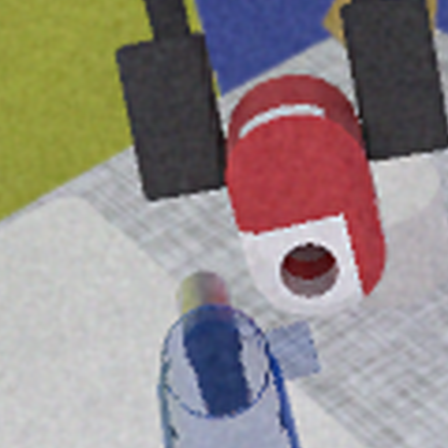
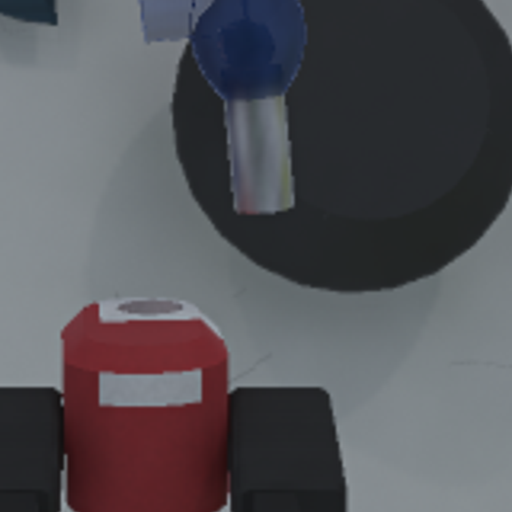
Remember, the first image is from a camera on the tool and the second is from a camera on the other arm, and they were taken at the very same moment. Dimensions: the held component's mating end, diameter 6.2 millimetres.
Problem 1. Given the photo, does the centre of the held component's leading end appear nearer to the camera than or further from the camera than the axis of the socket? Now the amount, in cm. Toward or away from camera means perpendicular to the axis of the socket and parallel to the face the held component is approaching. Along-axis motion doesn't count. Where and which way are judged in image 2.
nearer, 0.4 cm
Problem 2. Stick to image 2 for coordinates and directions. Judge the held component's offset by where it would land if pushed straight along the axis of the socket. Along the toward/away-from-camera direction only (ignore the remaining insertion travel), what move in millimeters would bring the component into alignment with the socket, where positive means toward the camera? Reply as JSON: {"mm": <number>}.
{"mm": -4}
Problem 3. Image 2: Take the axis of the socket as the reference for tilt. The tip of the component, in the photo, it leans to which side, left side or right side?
right
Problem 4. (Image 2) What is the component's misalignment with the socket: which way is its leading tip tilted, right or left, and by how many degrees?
Right, 5 degrees
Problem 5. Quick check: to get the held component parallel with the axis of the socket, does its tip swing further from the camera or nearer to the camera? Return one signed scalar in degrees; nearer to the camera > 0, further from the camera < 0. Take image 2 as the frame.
0
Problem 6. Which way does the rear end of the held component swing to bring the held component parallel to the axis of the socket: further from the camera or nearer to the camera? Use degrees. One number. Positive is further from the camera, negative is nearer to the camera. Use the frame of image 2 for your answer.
0
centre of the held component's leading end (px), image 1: [203, 295]
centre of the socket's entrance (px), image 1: [309, 270]
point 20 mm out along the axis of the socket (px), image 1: [314, 341]
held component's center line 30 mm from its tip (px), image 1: [224, 408]
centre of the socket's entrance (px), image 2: [150, 307]
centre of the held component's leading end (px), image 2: [264, 208]
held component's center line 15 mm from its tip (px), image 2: [250, 64]
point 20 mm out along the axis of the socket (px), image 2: [148, 121]
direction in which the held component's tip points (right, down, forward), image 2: [0.11, 0.95, 0.31]
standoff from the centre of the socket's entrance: 1.1 cm
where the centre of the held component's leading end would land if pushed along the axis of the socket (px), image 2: [264, 314]
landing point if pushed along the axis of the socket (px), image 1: [205, 256]
